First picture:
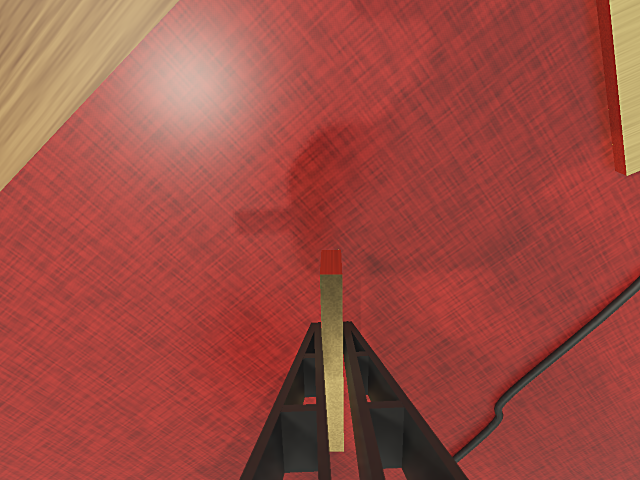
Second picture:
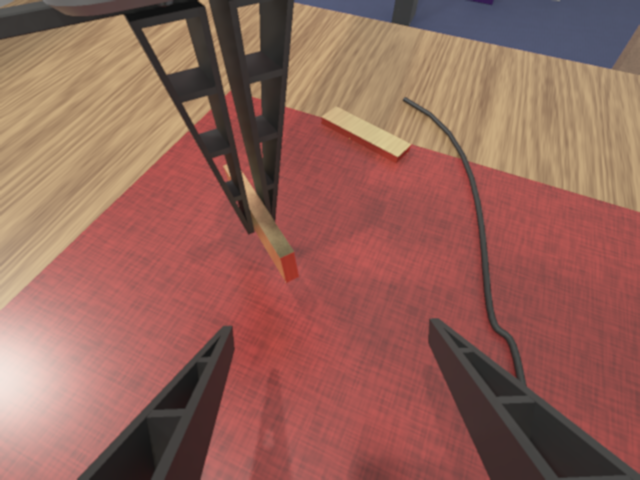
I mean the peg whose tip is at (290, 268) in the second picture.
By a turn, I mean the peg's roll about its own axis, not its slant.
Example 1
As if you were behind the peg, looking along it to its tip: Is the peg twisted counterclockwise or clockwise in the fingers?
Clockwise
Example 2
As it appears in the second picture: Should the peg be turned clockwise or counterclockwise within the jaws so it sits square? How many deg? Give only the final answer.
Clockwise, 3 degrees
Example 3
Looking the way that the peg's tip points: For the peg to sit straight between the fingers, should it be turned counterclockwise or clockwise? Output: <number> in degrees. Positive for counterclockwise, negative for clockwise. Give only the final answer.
3
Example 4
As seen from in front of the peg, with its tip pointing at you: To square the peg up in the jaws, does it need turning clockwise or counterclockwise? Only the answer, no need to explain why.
Clockwise
